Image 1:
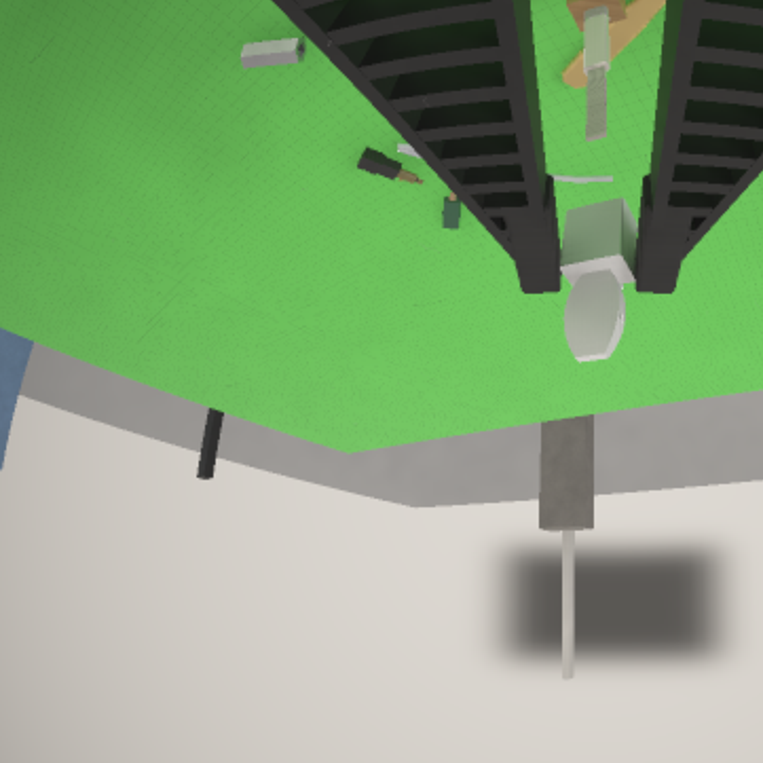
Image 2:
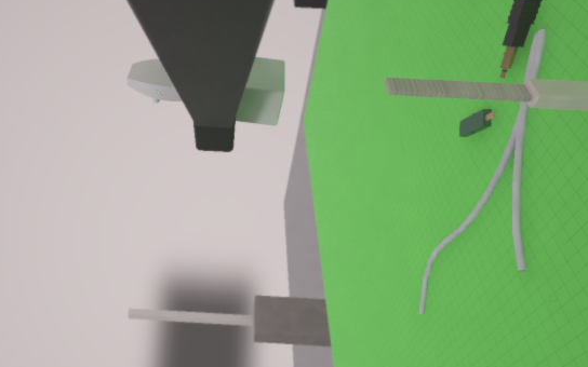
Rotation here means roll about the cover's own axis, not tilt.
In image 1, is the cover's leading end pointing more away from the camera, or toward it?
away
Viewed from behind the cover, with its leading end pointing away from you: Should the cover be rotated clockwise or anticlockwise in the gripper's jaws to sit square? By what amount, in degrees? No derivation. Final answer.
22° clockwise
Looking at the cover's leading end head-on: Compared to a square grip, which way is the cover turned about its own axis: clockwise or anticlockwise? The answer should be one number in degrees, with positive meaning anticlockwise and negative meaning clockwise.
-22
